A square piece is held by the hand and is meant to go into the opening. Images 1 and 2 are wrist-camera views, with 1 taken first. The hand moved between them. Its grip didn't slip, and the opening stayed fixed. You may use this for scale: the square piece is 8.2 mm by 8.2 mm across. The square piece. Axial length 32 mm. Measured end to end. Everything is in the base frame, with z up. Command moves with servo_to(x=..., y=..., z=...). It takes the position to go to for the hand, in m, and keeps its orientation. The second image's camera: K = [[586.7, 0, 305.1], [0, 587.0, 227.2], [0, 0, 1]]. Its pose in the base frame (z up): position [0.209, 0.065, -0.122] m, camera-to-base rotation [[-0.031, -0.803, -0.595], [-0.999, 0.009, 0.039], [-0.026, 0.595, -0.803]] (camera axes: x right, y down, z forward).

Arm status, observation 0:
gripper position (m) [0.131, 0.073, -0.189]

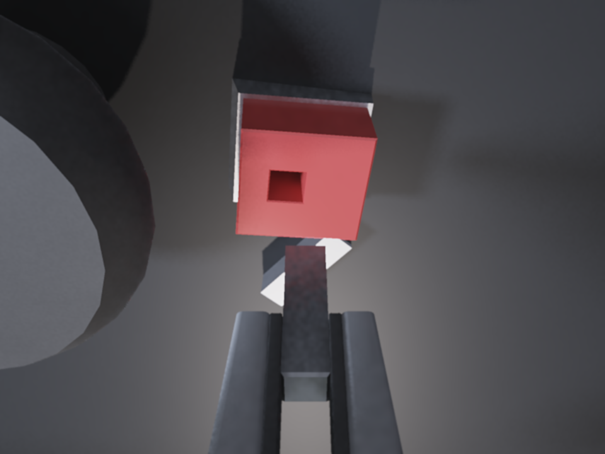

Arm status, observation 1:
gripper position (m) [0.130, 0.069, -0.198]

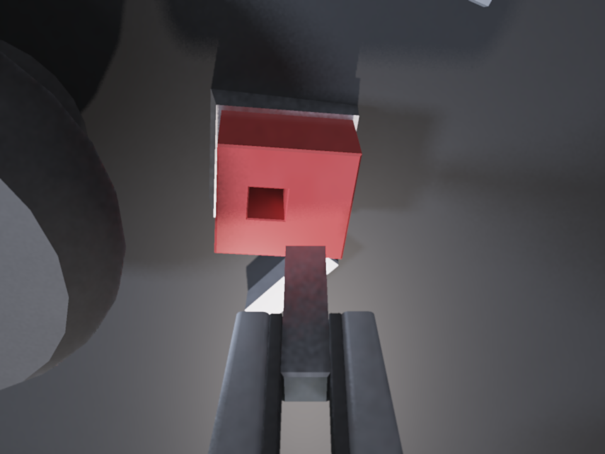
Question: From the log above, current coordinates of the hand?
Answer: [0.130, 0.069, -0.198]

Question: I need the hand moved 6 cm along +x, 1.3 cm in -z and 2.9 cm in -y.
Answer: servo_to(x=0.190, y=0.040, z=-0.211)

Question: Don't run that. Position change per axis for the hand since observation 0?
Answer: [-0.001, -0.004, -0.009]
